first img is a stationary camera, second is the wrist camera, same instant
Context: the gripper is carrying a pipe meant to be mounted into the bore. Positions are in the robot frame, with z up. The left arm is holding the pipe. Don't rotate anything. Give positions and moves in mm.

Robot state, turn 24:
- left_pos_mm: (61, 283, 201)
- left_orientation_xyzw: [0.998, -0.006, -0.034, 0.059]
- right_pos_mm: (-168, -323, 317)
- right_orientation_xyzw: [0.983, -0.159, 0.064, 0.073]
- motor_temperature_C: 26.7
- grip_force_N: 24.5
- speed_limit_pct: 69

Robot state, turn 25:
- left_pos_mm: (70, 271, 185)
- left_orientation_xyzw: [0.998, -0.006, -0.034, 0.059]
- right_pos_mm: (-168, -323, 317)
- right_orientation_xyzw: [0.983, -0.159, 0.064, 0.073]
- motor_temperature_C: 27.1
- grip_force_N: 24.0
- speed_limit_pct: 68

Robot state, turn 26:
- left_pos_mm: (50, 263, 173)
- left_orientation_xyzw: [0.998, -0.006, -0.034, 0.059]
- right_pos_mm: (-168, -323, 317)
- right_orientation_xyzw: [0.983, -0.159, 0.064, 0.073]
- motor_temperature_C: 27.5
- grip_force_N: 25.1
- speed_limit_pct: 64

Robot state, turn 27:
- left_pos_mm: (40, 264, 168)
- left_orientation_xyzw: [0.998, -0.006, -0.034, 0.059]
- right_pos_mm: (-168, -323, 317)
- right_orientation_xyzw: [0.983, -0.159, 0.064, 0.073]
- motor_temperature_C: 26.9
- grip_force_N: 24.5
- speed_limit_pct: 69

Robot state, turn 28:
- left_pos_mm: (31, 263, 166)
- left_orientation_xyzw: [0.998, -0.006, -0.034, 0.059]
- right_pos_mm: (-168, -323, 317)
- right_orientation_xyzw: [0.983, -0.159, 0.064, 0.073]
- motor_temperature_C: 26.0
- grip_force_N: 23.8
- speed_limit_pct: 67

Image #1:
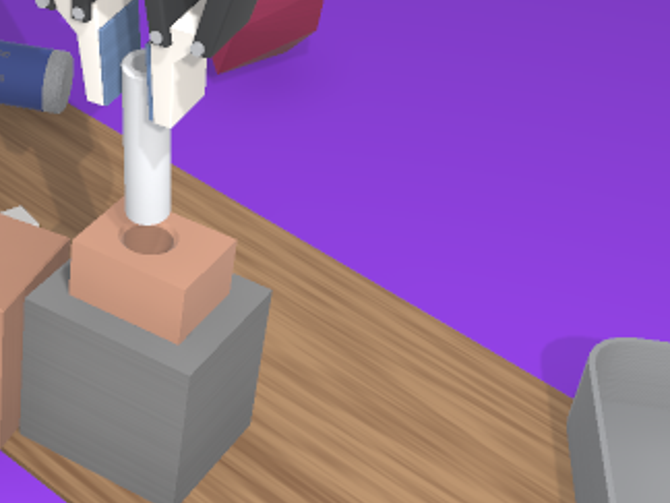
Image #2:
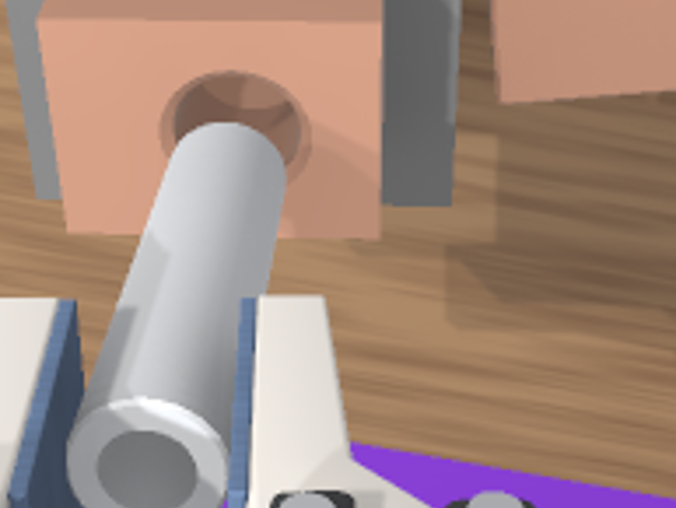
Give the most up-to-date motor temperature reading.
26.0 C
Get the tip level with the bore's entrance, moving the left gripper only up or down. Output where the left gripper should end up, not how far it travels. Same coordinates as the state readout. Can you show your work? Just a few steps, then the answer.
Now at (31, 263, 166)
Move by (0, 0, -14)
x: 31 + 0 = 31
y: 263 + 0 = 263
z: 166 - 14 = 152
Final answer: (31, 263, 152)
